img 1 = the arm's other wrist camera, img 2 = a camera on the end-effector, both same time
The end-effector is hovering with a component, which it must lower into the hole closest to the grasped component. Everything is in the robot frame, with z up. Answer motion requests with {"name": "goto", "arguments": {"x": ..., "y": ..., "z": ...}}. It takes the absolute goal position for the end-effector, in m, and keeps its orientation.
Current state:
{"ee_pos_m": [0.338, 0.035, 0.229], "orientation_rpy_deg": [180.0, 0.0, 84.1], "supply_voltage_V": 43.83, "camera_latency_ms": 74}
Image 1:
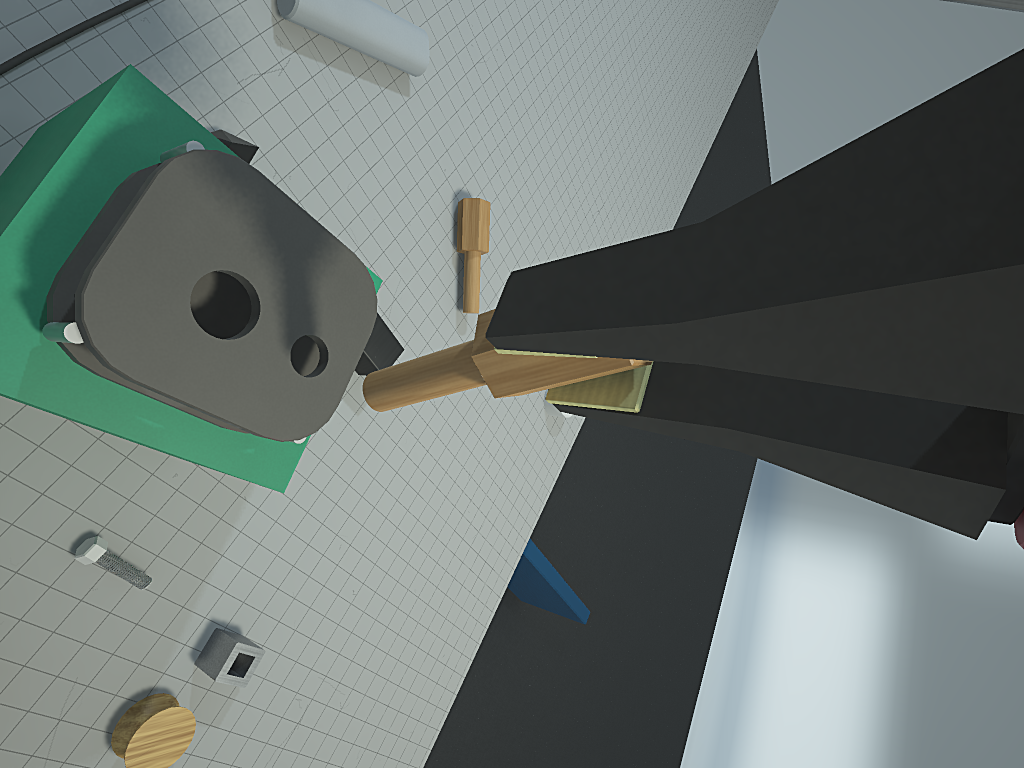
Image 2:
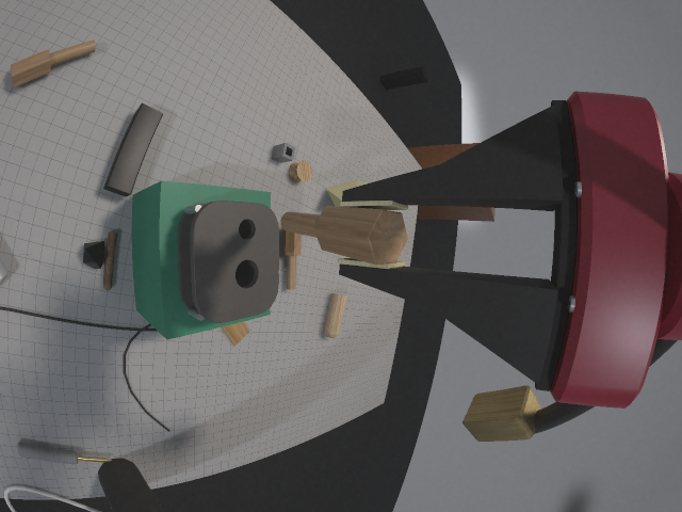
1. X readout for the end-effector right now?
0.338 m

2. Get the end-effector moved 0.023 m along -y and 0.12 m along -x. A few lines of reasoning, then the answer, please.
Now at [0.338, 0.035, 0.229]
Move by [-0.120, -0.023, 0.000]
x: 0.338 - 0.120 = 0.218
y: 0.035 - 0.023 = 0.012
z: 0.229 + 0.000 = 0.229
Answer: {"name": "goto", "arguments": {"x": 0.218, "y": 0.012, "z": 0.229}}

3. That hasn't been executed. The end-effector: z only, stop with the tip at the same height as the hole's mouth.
{"name": "goto", "arguments": {"x": 0.338, "y": 0.035, "z": 0.196}}
